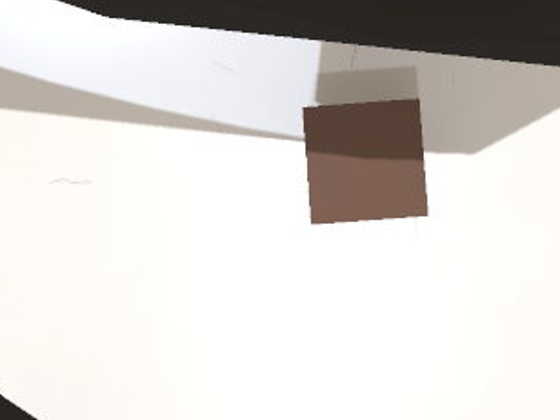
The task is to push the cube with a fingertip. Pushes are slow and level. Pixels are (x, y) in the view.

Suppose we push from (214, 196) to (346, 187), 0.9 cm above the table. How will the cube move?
It slides, and turns counterclockwise by about 35° (seen from above).
